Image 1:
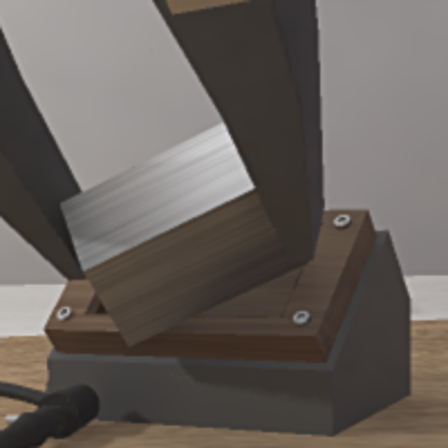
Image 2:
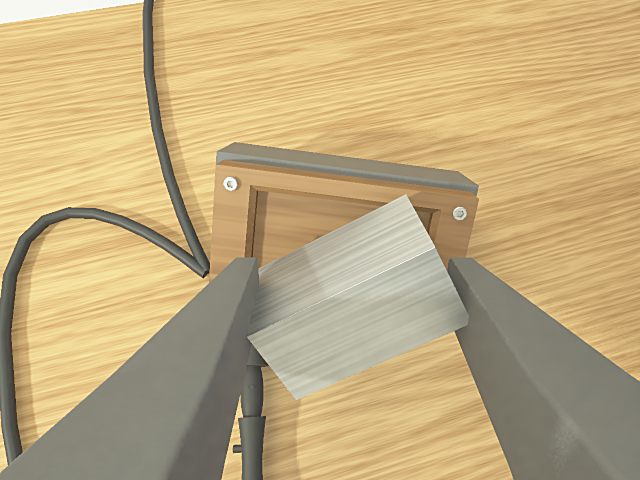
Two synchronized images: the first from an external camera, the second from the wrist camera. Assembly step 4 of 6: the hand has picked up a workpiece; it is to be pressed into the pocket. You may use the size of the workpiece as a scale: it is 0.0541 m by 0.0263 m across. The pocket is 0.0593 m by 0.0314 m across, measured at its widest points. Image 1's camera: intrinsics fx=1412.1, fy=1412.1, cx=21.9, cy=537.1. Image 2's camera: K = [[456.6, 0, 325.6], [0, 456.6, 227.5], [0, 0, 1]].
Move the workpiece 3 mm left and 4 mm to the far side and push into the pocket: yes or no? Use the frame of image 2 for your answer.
No. That move goes the wrong way. Swing the workpiece's tail end 3° left and 8° to the near side, pivoting on its leading end. Roll it 36° clockwise, as seen from its tail end. Shift the workpiece 3 mm left and 4 mm to the near side. Then guide it straight in.
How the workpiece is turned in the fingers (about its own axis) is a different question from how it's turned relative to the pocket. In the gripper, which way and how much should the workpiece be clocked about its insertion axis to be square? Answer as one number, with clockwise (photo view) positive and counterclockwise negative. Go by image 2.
28°
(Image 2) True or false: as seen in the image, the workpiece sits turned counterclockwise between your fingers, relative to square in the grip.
True
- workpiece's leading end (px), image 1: (204, 272)
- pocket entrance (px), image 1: (200, 270)
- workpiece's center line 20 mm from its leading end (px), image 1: (182, 228)
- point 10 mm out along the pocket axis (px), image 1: (188, 245)
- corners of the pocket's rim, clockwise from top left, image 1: (131, 232), (314, 228), (278, 312), (92, 309)
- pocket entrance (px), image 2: (338, 247)
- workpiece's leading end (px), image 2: (348, 263)
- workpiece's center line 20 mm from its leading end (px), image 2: (354, 296)
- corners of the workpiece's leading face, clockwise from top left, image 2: (258, 268), (405, 194), (437, 257), (297, 323)
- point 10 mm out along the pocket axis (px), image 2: (338, 258)
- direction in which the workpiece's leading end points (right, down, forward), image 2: [-0.04, -0.43, 0.90]
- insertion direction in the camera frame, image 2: [0.02, -0.29, 0.96]
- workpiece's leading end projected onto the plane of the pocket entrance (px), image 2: (348, 259)
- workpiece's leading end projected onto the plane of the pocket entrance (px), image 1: (207, 280)
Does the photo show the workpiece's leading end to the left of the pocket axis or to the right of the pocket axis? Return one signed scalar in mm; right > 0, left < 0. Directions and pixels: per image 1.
1
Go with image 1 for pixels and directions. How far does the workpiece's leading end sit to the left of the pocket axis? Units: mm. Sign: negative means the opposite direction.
-1
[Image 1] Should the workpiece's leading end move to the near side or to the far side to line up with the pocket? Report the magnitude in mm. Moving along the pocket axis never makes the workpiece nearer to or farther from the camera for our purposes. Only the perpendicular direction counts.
5 mm to the far side
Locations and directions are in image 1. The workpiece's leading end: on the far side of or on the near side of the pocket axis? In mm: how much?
5 mm to the near side
